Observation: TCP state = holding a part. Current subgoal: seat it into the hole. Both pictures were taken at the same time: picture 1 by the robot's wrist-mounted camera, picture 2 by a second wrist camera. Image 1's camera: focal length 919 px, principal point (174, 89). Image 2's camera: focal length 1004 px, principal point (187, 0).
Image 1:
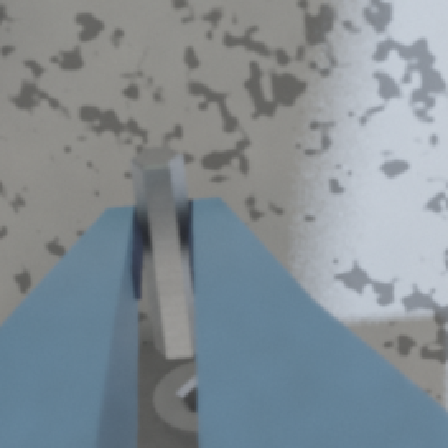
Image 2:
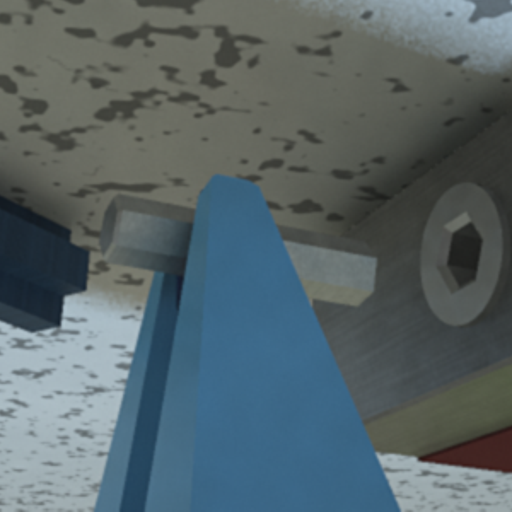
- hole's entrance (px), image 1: (206, 393)
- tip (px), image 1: (179, 346)
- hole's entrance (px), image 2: (458, 252)
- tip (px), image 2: (364, 274)
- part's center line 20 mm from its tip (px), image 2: (204, 244)
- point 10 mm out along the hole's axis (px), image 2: (385, 238)
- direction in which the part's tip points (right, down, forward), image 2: [0.93, 0.24, 0.28]
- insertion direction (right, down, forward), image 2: [0.93, 0.24, 0.28]
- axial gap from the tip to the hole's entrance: 11.6 mm
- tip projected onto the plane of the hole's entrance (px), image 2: (450, 290)
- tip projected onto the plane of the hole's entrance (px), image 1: (187, 410)
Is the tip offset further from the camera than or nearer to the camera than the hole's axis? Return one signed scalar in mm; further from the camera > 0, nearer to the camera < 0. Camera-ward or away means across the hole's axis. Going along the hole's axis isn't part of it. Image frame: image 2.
0.7
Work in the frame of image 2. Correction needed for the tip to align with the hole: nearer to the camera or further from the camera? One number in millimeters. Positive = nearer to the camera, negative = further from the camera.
0.7
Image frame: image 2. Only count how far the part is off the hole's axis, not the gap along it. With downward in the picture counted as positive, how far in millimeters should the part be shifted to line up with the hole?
-4.5 mm
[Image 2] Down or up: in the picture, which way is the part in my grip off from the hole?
down
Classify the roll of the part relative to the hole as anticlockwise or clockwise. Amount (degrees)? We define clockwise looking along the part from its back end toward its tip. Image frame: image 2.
anticlockwise, 9 deg
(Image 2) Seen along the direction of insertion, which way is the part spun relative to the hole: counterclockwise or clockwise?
It's spun counterclockwise.
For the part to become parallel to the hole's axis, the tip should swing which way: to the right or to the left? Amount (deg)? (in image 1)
0 deg
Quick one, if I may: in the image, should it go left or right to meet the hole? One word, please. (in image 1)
right
